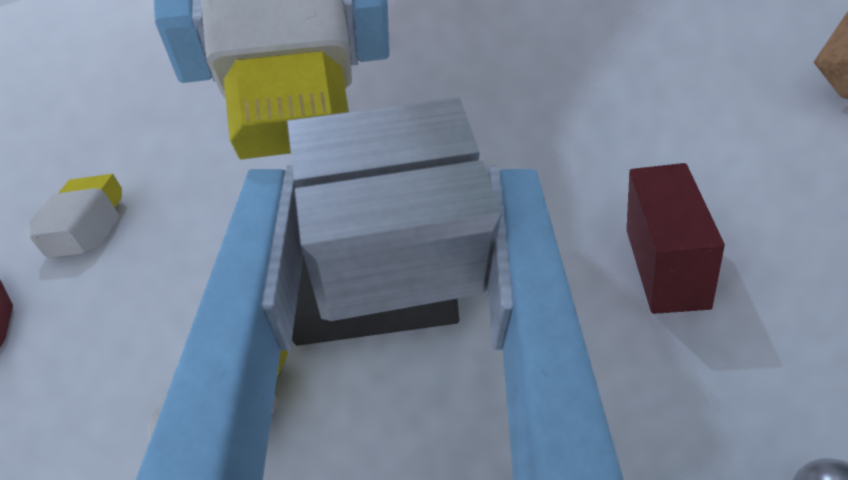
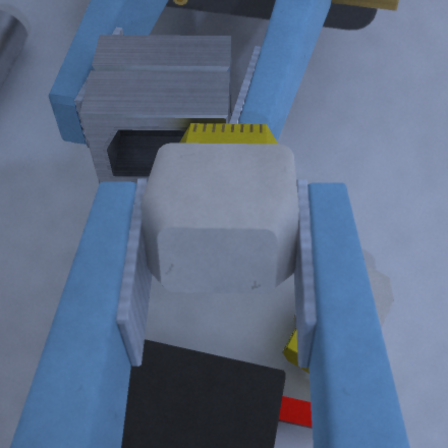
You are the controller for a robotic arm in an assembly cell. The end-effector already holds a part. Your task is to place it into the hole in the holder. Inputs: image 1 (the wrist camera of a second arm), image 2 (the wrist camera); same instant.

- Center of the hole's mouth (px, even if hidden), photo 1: (378, 151)
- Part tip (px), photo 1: (292, 137)
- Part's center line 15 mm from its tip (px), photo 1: (282, 57)
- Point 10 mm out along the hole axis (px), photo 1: (369, 111)
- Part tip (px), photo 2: (228, 154)
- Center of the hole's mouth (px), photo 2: (159, 154)
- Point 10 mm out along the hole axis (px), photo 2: (154, 194)
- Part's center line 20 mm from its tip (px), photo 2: (223, 209)
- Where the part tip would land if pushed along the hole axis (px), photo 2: (229, 143)
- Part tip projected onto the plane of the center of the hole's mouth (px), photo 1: (293, 149)

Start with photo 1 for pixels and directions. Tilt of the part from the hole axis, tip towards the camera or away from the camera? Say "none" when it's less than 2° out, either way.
Away

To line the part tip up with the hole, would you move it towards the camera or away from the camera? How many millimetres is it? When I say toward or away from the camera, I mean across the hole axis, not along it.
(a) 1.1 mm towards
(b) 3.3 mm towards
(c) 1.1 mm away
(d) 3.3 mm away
d

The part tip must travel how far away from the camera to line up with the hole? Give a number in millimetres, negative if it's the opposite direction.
3.3
